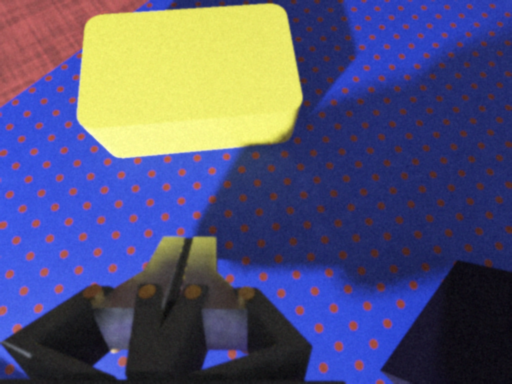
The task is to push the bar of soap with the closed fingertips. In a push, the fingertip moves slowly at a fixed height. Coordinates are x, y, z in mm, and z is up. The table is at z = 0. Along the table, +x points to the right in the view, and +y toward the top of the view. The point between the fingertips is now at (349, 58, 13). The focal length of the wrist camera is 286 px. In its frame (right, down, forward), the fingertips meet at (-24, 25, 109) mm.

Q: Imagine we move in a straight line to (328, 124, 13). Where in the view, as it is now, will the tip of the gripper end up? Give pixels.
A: (156, 108)

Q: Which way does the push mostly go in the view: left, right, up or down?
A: up

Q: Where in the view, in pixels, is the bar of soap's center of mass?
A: (195, 81)

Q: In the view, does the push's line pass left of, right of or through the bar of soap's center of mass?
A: Left of it

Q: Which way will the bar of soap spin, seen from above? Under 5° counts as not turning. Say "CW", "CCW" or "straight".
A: CW
